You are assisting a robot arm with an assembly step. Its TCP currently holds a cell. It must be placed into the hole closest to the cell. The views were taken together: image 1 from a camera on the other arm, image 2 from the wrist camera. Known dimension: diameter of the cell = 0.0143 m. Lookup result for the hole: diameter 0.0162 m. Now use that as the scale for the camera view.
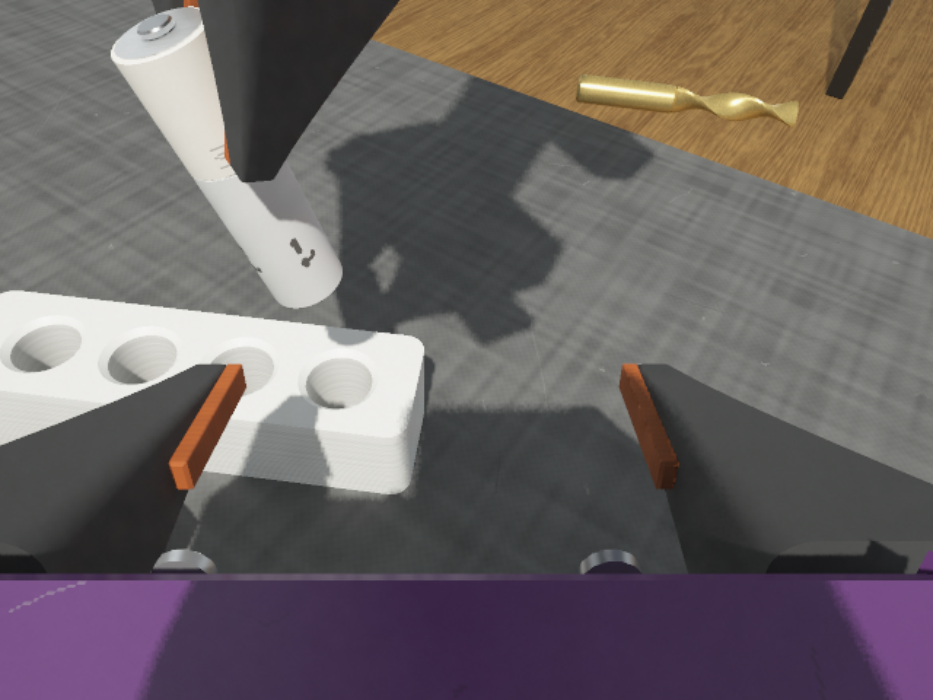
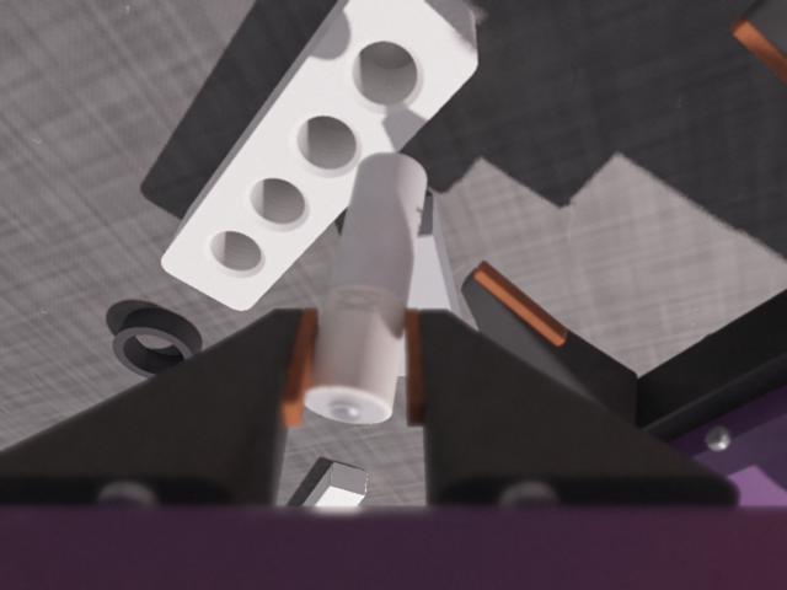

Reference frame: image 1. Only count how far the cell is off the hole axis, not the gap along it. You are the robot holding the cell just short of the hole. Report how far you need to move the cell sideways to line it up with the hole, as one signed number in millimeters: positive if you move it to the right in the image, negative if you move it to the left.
+2.8 mm
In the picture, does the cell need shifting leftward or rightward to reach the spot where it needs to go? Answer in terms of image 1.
It needs shifting rightward.
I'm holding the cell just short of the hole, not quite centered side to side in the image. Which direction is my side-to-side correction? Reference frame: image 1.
Rightward.
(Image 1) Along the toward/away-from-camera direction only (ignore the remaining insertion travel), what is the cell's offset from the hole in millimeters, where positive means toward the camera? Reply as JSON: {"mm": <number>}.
{"mm": 5.5}
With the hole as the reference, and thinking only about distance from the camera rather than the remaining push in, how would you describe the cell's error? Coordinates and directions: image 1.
Closer to the camera than the target
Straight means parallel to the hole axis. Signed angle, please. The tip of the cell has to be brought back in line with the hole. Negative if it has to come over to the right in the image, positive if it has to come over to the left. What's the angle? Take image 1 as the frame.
16°
